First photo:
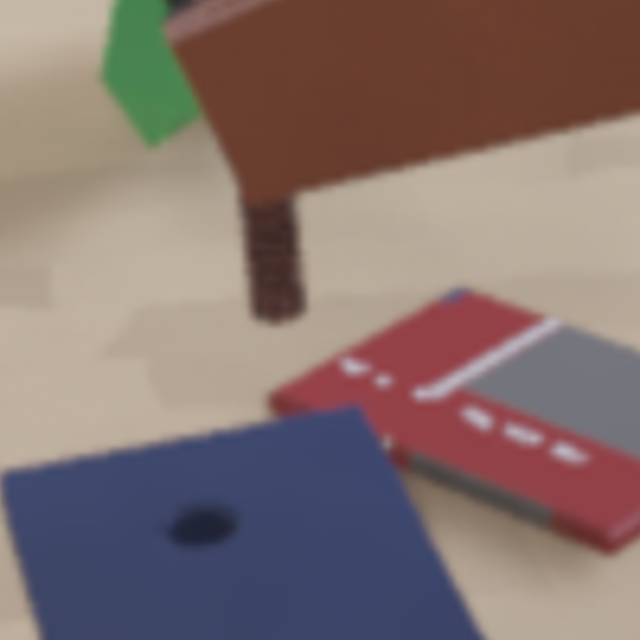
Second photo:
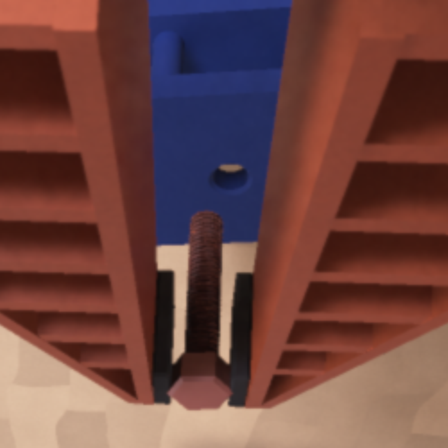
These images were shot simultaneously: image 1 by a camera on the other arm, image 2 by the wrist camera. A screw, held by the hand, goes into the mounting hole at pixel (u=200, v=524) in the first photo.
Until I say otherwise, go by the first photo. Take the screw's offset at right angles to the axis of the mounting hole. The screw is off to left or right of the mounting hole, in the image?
Right

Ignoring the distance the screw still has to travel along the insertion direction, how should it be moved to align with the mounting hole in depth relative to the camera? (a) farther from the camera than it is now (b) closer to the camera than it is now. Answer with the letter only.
b

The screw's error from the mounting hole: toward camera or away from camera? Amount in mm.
Away from camera, 4.1 mm.
